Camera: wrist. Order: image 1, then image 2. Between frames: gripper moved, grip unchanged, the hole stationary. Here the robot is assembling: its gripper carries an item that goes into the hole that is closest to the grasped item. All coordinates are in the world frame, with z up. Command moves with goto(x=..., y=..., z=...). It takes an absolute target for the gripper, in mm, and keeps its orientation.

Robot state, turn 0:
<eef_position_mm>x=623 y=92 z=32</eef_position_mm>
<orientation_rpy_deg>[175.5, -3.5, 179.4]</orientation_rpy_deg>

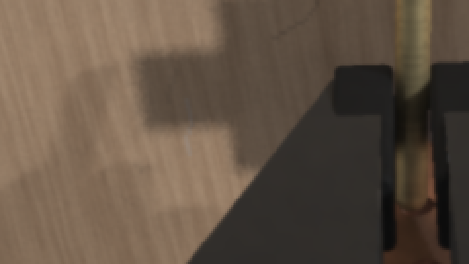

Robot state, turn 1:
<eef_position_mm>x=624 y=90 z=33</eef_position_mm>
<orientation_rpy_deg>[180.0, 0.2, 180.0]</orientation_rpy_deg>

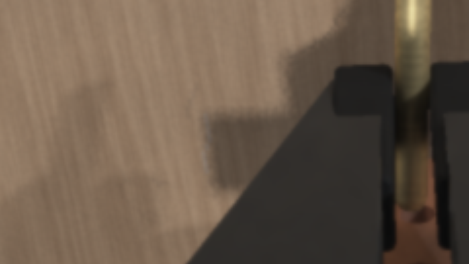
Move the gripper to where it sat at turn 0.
goto(x=623, y=92, z=32)
